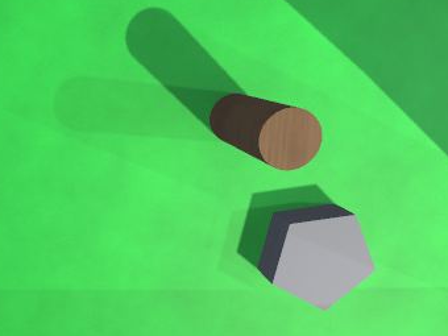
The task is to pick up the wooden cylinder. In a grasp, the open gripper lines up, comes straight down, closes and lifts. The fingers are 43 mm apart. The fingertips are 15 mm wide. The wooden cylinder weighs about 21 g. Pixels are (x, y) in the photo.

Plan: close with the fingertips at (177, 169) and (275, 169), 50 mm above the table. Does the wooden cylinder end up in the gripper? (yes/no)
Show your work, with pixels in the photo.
Way in: a finger hits the wooden cylinder at (300, 162).
Answer: no
